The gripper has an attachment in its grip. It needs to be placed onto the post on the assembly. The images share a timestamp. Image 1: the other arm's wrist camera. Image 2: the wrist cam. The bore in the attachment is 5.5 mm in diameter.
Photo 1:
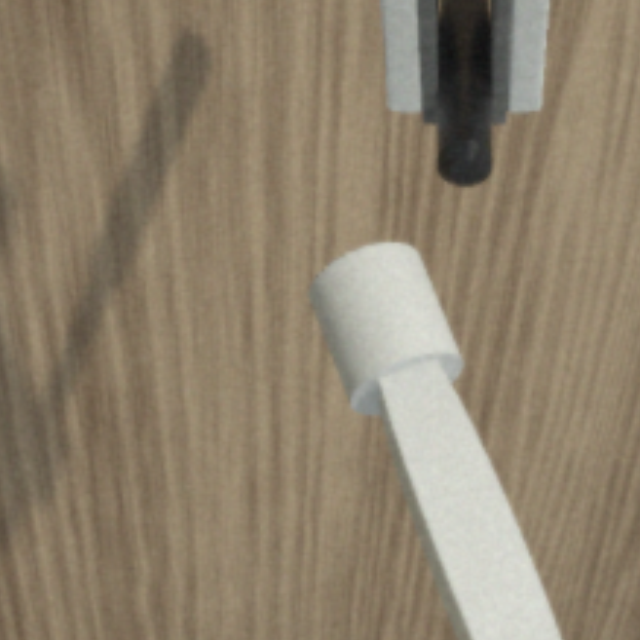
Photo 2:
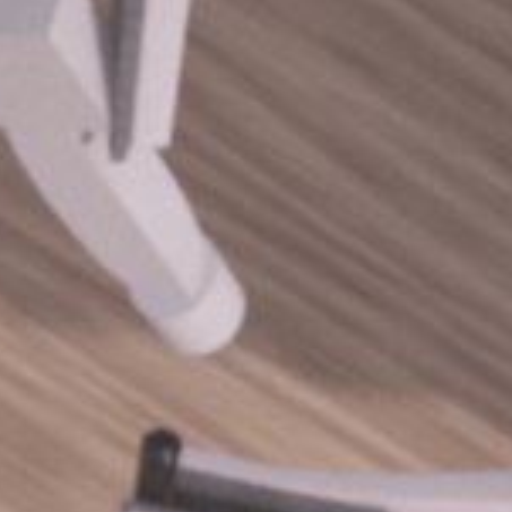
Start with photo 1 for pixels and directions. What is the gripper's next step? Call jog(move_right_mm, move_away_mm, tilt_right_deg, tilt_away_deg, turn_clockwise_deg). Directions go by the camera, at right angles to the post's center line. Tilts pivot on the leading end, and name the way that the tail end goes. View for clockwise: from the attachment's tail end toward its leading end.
jog(8.5, -0.1, -22, -19, 0)
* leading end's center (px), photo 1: (363, 275)
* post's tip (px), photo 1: (464, 172)
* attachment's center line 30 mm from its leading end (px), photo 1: (493, 601)
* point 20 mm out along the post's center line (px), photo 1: (464, 337)
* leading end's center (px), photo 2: (201, 313)
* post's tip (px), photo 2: (162, 439)
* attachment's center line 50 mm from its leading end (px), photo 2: (17, 63)
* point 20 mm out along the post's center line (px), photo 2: (181, 330)
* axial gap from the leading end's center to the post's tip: 13.3 mm
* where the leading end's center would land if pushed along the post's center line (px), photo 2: (187, 385)
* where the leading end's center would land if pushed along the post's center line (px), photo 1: (369, 169)
